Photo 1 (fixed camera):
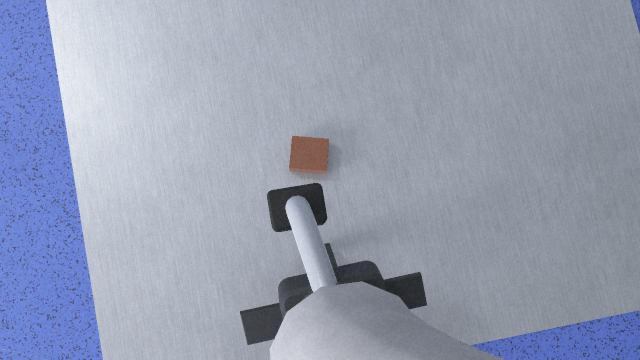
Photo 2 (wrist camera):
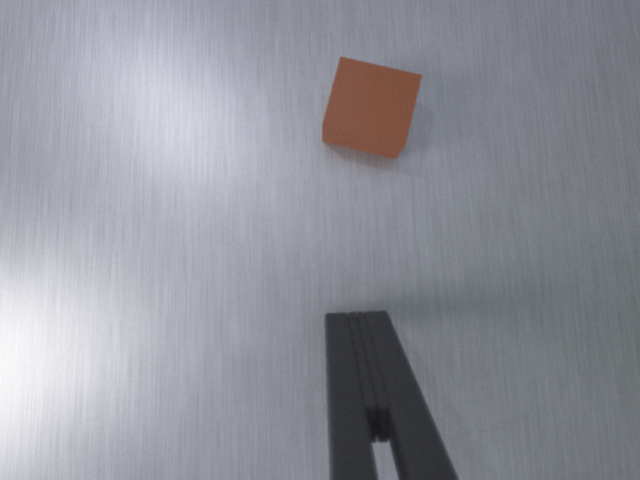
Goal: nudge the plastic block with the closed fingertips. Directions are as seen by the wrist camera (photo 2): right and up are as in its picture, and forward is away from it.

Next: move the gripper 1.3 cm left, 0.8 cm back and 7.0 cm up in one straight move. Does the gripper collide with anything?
No

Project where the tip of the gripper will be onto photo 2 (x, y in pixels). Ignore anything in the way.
(312, 76)
